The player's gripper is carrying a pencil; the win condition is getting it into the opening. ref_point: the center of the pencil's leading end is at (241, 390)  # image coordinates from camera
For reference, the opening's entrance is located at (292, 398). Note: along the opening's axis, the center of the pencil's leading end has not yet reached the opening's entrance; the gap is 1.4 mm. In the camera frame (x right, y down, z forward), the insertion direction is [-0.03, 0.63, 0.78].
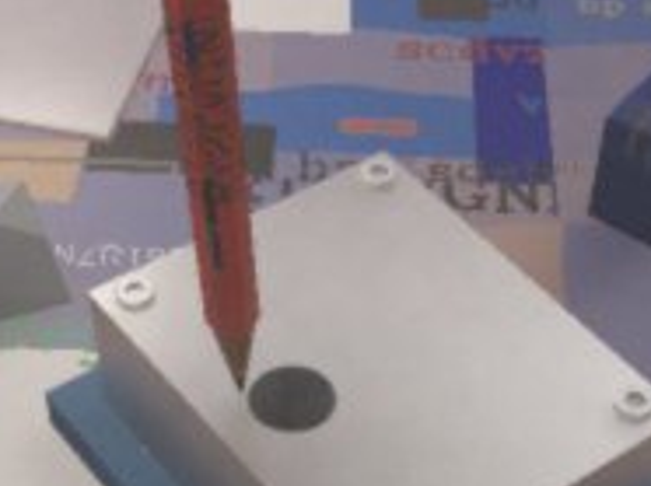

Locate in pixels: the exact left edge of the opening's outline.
(247, 399)

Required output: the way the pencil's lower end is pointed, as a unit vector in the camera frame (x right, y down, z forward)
[0.02, 0.62, 0.78]

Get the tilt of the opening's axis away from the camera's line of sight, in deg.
41.2

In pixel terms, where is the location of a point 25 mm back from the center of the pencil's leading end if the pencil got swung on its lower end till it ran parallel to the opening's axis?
(236, 274)

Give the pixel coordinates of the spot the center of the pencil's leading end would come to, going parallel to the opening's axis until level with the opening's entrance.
(241, 397)

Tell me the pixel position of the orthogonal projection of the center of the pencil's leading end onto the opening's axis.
(292, 392)

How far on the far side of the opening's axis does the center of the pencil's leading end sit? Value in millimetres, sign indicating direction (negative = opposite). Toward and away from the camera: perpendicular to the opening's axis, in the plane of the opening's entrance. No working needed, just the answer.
0

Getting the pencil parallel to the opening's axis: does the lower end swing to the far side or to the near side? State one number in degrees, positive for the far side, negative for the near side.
-0.3

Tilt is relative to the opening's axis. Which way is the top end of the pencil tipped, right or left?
It's tipped left.

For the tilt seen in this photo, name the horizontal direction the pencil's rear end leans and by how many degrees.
Left, 3.0°

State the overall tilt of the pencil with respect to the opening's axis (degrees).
3.0
